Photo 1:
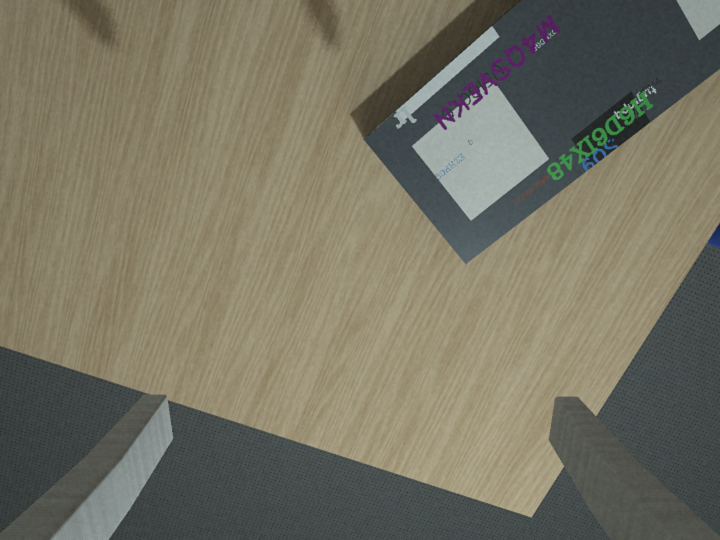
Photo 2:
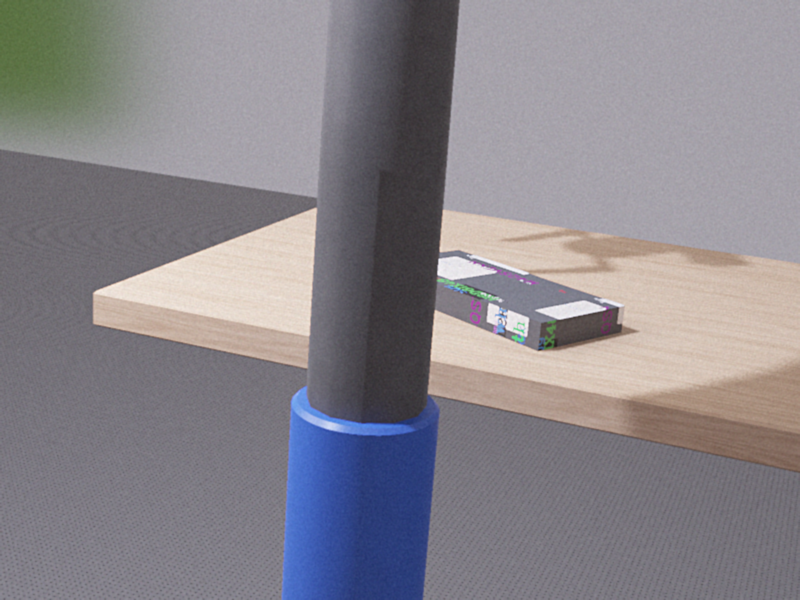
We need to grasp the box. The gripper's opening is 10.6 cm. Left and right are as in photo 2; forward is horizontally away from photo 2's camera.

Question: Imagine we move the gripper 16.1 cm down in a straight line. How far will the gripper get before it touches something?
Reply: All the way
